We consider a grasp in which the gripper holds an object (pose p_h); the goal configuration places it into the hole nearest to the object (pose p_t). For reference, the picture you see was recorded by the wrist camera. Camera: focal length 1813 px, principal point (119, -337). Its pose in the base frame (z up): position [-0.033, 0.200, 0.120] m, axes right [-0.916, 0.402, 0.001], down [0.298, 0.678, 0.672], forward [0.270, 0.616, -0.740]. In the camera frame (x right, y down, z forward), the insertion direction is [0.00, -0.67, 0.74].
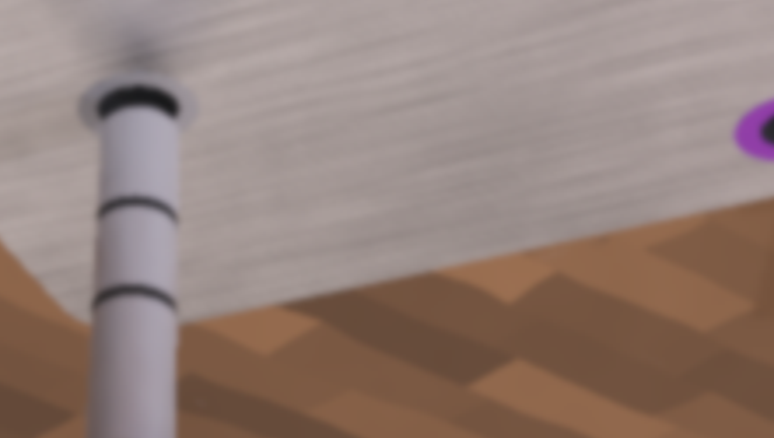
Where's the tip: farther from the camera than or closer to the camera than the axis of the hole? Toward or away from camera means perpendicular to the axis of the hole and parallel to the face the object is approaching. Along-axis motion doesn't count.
Closer

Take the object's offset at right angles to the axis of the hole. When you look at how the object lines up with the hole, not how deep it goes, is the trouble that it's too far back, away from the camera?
No
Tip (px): (140, 122)

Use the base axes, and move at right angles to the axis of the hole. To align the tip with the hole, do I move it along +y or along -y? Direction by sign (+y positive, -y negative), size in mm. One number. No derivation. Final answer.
2

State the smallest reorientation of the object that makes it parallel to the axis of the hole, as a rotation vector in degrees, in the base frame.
[-3, -1, 0]
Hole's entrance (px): (138, 108)
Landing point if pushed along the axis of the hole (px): (139, 92)

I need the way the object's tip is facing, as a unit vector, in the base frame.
[-0.02, 0.05, -1.00]
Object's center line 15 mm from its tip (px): (134, 288)

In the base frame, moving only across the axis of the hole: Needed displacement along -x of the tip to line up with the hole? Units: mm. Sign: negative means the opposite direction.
-1
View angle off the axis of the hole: 56°
